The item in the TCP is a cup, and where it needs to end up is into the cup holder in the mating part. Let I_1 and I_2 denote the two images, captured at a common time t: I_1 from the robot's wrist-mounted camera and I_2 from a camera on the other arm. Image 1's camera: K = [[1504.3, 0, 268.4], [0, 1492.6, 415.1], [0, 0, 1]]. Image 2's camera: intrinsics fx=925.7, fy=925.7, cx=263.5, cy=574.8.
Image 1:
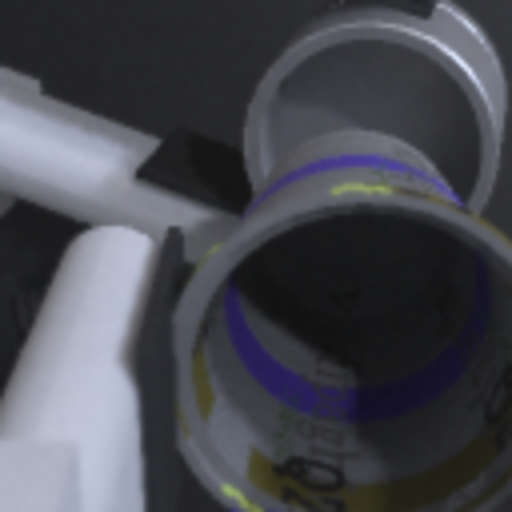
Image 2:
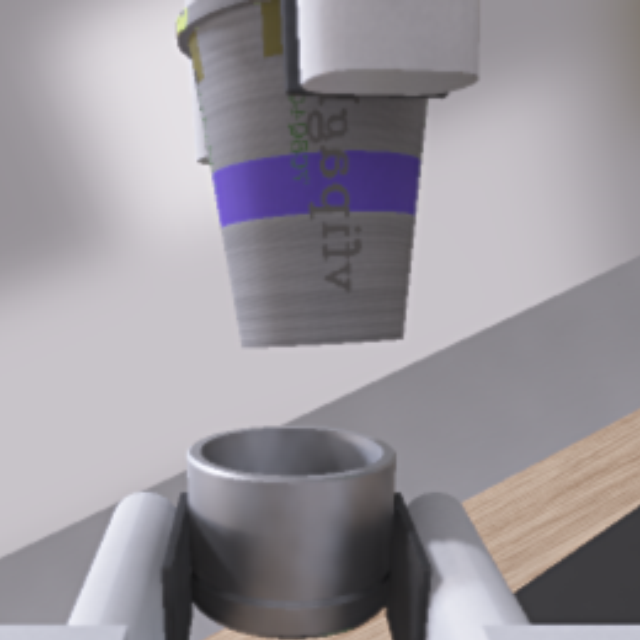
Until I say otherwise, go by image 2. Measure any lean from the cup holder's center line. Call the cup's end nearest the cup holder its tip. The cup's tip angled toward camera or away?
toward
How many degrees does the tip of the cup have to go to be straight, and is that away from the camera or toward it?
8°, away from the camera
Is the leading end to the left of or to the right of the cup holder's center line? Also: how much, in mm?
4 mm right
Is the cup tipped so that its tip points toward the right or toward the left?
Its tip points toward the right.
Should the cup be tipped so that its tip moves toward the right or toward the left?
Its tip should move toward the left.
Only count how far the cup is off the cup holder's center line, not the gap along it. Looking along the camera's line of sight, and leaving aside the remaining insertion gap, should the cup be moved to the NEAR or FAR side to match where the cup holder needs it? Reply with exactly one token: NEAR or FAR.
NEAR
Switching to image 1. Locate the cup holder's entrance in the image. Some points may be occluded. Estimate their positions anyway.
(369, 151)
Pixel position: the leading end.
(352, 228)
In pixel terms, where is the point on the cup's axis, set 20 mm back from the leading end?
(356, 295)
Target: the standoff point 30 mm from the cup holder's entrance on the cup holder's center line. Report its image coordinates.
(334, 236)
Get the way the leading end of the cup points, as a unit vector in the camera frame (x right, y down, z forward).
[0.03, -0.44, 0.90]
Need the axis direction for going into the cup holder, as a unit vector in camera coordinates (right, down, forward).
[0.18, -0.45, 0.88]
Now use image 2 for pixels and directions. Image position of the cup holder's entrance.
(291, 449)
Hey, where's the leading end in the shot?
(322, 343)
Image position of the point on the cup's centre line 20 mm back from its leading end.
(316, 192)
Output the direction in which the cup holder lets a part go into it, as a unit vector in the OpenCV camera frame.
[0.00, 0.92, 0.39]
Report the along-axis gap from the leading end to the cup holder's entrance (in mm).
15
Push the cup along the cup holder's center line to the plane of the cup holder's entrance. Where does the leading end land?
(319, 447)
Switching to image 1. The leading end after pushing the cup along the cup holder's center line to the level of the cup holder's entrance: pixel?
(368, 187)
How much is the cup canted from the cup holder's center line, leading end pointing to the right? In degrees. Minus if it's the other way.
-8
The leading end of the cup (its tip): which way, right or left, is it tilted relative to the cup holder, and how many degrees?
Left, 8°
